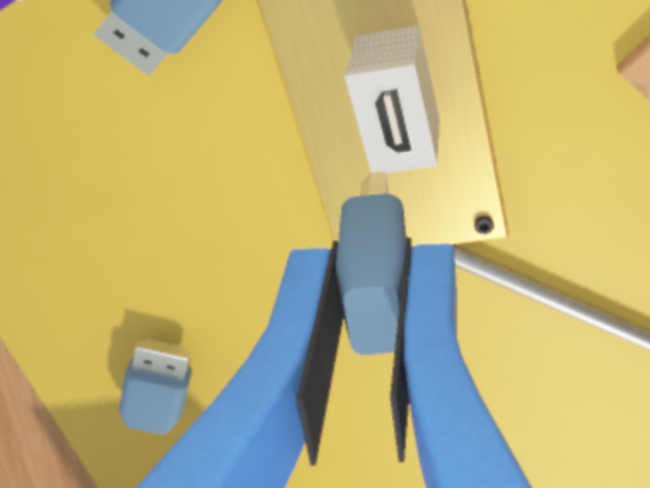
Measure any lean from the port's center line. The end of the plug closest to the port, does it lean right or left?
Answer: It leans left.
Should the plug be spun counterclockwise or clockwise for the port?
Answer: Counterclockwise
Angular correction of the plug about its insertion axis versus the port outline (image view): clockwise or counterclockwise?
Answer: counterclockwise
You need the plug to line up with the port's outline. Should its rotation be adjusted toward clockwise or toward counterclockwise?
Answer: It should be adjusted toward counterclockwise.
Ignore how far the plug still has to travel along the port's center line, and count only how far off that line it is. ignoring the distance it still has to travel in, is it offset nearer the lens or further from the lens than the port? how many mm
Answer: further from the lens, 2 mm
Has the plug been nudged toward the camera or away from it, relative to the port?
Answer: Away from it
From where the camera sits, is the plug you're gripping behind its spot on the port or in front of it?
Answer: Behind
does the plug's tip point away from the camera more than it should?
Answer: yes
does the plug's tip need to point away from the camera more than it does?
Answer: no
